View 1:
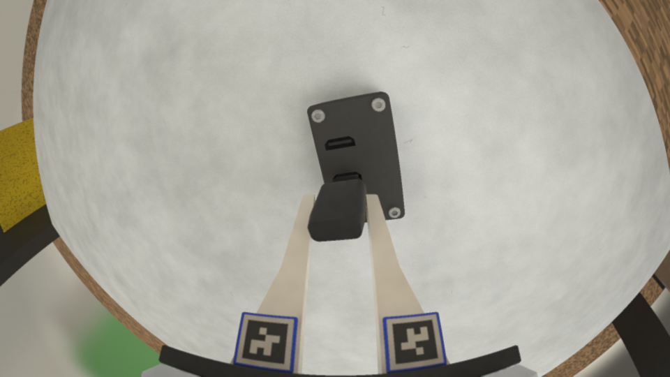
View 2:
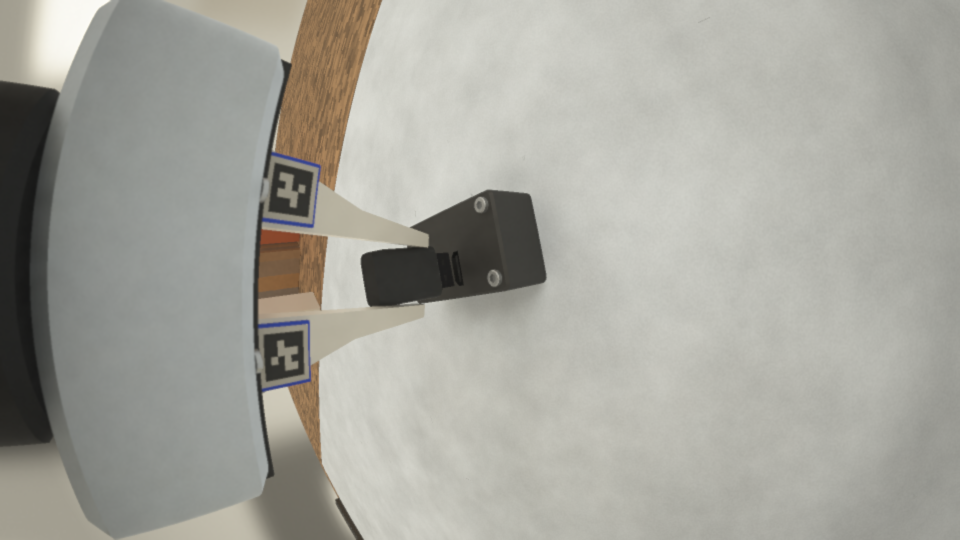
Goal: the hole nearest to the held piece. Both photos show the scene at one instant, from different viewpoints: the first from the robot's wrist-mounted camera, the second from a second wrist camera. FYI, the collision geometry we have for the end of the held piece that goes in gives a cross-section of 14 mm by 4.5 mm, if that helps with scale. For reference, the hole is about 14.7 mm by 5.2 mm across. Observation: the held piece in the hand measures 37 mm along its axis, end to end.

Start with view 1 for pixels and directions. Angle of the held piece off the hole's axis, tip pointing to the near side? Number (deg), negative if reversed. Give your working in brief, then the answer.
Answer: Tip at [345, 181]
30 mm back along its center line: [337, 218]
If it were straight, that would be at [336, 211]
The difference has a component of 6.4 px to the far side
At about 2.32 px/mm, that's 6.4 / 2.32 = 2.8 mm
Its rear end leans asin(2.8 / 30) = 5° that way, so its tip points to the near side
Answer: 5

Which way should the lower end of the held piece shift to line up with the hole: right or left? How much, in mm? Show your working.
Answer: Tip at [345, 181], hole at [346, 177]
Gap along the axis ≈ 4.6 mm
Pushed straight in, it lands at [346, 177]
Its miss has a component of 0.1 px left
Scale that way ≈ 2.02 px/mm
Offset = 0.1 / 2.02 = 0.0 mm
Answer: 0.0 mm
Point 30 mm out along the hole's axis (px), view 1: [338, 205]
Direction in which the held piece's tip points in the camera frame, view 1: [0.14, -0.49, 0.86]
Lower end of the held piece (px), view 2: [448, 269]
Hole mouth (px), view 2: [457, 268]
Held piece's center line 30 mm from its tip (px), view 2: [387, 277]
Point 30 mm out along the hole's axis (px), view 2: [394, 276]
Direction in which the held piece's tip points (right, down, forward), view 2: [0.66, -0.09, 0.75]
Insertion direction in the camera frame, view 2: [0.73, -0.10, 0.68]
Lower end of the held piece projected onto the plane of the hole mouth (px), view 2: [456, 268]
